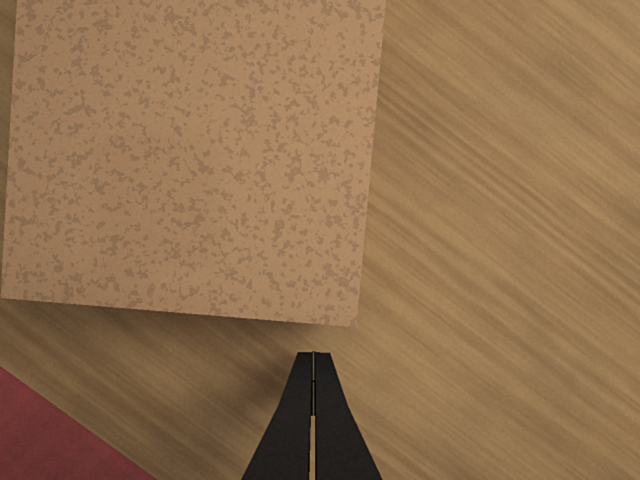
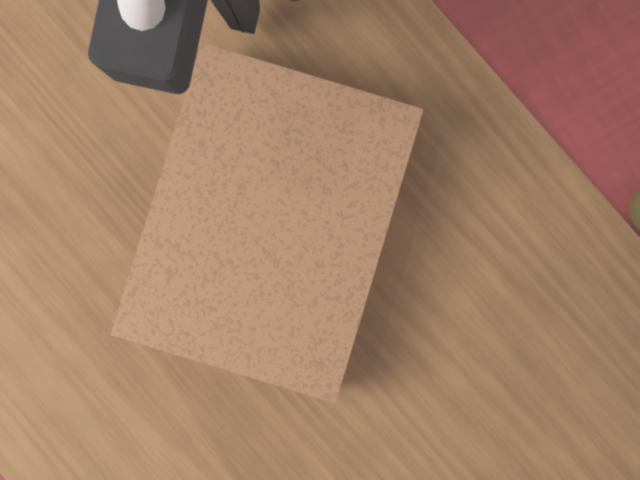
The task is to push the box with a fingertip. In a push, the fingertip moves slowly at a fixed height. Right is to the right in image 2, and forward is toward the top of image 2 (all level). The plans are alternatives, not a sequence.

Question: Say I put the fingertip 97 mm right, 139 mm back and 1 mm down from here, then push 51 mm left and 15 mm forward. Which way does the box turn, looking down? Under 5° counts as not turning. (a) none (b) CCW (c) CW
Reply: a

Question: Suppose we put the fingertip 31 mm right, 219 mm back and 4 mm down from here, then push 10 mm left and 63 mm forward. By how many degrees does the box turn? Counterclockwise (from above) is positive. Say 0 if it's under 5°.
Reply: 0

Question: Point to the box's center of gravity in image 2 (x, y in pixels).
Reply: (271, 223)

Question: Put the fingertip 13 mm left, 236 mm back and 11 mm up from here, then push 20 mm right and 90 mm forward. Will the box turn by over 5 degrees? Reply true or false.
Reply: false

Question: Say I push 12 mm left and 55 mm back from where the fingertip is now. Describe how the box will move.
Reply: It slides, and turns counterclockwise by about 10° (seen from above).

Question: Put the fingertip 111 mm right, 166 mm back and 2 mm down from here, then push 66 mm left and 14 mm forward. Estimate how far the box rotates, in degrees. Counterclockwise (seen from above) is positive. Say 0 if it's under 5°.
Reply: -8
